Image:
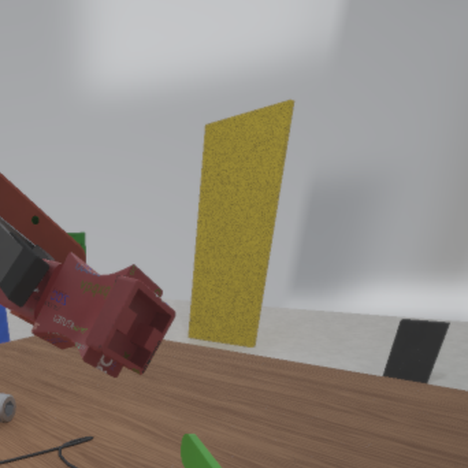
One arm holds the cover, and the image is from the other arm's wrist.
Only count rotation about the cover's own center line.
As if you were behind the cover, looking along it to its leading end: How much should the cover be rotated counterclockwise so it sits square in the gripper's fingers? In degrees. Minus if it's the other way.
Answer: 3
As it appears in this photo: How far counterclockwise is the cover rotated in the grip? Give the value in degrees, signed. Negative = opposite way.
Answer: 3
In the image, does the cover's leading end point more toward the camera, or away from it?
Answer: toward
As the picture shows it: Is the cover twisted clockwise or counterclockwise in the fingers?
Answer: counterclockwise
